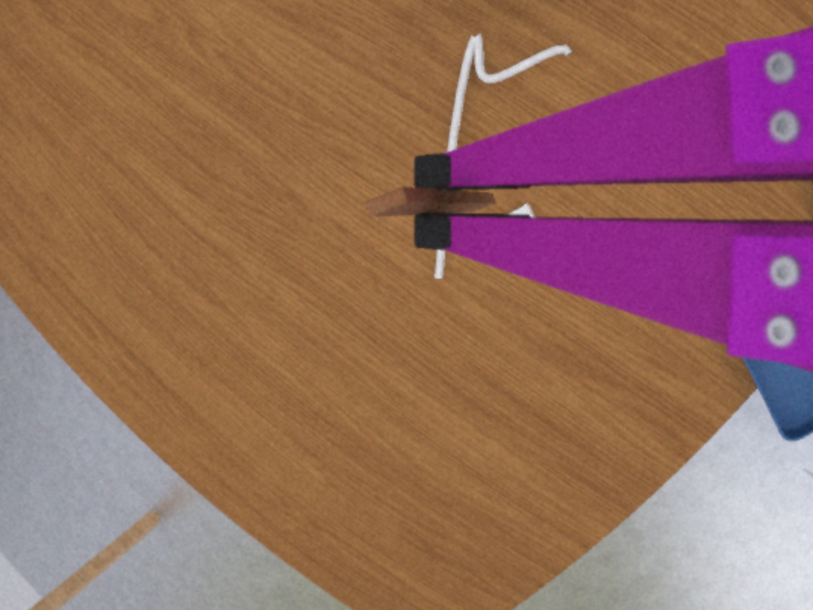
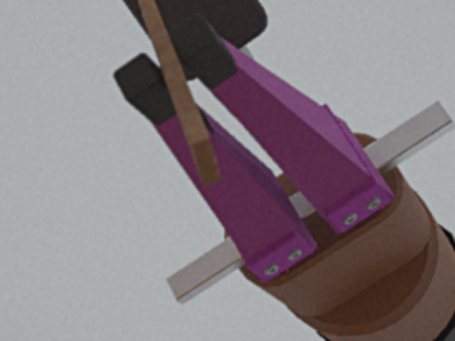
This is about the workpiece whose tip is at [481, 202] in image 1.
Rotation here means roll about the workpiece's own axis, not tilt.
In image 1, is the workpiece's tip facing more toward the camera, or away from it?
Away
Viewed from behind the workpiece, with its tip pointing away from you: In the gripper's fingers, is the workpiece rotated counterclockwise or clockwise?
Counterclockwise
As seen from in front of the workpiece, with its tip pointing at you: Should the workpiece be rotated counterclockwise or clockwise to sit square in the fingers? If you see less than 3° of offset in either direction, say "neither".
Counterclockwise
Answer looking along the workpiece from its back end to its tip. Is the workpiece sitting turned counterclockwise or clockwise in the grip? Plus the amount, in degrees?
Counterclockwise, 19°
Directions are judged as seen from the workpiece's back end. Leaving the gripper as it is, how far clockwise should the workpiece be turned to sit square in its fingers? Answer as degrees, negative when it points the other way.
19
